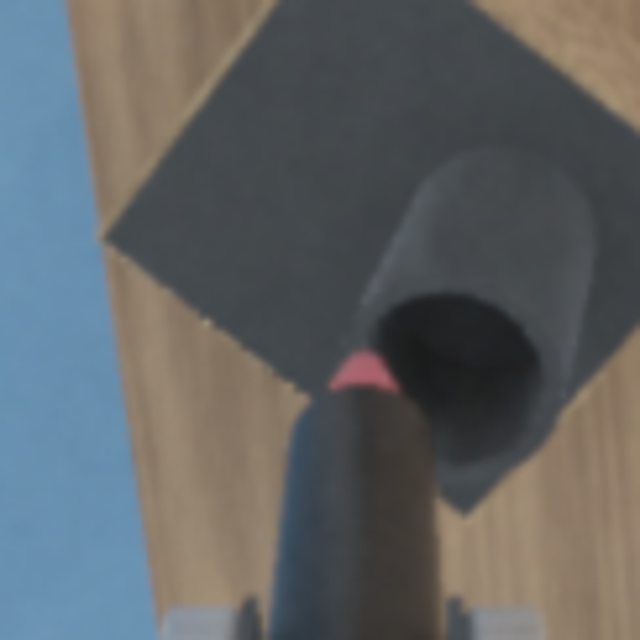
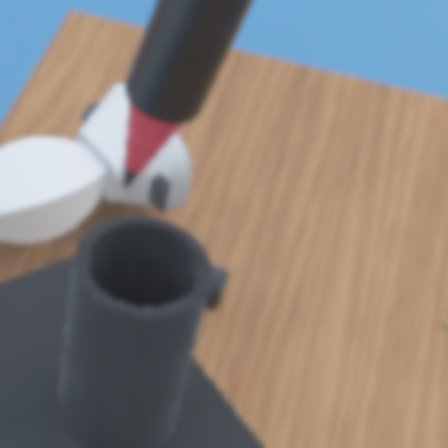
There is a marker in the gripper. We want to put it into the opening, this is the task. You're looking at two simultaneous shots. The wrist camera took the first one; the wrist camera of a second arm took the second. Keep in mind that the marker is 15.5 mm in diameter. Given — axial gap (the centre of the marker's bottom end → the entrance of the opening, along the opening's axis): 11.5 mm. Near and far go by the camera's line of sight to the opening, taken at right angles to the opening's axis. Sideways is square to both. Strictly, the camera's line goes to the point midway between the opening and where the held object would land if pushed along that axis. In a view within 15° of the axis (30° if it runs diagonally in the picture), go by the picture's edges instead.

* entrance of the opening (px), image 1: (450, 380)
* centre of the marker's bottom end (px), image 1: (364, 349)
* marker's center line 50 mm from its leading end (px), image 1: (357, 570)
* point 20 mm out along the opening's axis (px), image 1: (424, 453)
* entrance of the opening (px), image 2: (143, 263)
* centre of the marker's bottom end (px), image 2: (125, 184)
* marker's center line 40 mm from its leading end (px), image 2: (187, 38)
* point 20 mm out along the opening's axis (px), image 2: (155, 194)
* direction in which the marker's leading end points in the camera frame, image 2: [-0.16, 0.60, 0.78]
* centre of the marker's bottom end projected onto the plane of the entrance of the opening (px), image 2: (120, 223)
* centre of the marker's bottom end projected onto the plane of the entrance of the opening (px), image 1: (382, 312)
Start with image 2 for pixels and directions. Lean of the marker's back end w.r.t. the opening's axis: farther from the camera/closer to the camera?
closer
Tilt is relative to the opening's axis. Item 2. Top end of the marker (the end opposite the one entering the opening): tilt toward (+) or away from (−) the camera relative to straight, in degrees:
2.7°
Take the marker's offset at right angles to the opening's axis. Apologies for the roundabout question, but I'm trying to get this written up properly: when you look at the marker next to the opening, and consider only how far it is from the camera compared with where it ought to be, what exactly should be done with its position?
Move it closer to the camera
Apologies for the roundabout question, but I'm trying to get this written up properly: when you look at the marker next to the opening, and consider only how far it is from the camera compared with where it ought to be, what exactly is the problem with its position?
It's too far from the camera
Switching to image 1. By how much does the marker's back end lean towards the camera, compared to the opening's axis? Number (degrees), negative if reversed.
3.8
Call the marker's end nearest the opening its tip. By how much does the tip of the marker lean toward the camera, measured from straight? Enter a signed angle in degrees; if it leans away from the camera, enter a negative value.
-3.8°
